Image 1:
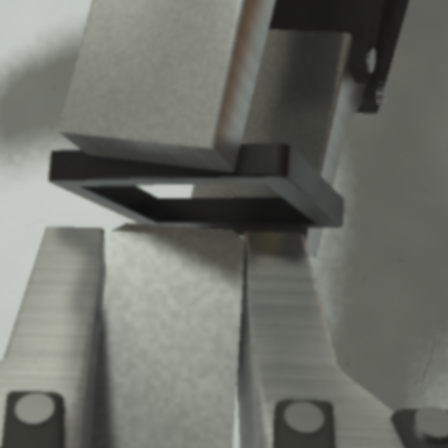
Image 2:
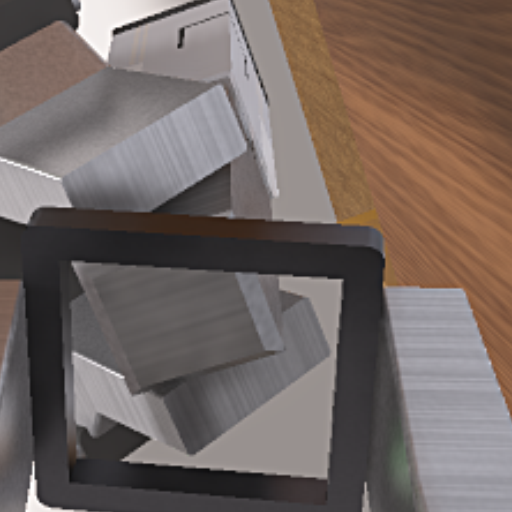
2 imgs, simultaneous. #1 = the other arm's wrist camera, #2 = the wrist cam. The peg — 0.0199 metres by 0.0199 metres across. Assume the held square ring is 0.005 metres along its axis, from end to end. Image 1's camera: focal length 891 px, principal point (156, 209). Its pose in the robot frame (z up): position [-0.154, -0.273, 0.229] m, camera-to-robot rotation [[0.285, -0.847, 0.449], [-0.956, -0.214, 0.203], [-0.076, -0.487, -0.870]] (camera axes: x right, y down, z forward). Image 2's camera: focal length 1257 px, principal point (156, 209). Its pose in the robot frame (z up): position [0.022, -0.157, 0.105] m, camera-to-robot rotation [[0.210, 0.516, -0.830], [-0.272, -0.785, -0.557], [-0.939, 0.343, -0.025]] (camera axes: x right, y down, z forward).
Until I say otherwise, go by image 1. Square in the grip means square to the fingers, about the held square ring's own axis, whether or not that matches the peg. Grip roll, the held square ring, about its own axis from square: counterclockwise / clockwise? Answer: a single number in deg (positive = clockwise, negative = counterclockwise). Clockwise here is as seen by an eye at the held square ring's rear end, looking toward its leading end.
0

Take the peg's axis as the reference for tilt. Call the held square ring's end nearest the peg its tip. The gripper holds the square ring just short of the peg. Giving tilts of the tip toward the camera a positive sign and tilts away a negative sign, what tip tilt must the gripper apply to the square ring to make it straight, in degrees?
+6°

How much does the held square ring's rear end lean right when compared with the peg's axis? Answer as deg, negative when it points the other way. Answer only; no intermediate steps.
0

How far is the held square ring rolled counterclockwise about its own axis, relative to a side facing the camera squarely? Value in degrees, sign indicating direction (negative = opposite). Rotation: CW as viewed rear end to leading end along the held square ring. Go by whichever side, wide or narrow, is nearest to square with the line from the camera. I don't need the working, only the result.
-22

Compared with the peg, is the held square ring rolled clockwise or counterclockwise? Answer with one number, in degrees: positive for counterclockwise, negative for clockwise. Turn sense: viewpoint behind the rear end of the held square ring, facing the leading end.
-21

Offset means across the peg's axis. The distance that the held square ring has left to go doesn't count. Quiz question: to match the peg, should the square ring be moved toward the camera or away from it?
Toward it

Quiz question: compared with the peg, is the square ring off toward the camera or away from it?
Away from it

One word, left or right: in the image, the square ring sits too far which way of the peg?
right

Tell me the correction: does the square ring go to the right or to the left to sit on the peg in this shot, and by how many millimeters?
To the left, 3.4 millimeters

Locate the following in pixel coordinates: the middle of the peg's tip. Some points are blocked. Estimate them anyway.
(180, 240)

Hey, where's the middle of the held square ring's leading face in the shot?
(203, 205)

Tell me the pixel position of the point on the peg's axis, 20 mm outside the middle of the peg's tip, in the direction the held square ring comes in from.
(189, 123)

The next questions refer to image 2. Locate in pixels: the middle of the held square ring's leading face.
(202, 363)

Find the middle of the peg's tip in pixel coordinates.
(179, 315)

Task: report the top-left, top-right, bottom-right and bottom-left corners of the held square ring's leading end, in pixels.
(29, 204), (385, 225), (359, 508), (45, 481)

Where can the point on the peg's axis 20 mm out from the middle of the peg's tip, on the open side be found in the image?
(174, 412)

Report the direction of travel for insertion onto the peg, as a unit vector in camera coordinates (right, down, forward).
[0.04, -0.42, 0.90]

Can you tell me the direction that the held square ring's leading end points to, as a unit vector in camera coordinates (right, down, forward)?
[0.14, -0.46, 0.88]

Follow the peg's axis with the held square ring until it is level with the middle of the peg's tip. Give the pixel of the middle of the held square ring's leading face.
(202, 334)

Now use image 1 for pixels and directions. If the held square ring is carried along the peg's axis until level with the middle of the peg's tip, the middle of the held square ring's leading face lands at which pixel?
(200, 244)

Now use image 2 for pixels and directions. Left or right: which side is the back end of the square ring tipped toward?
Left
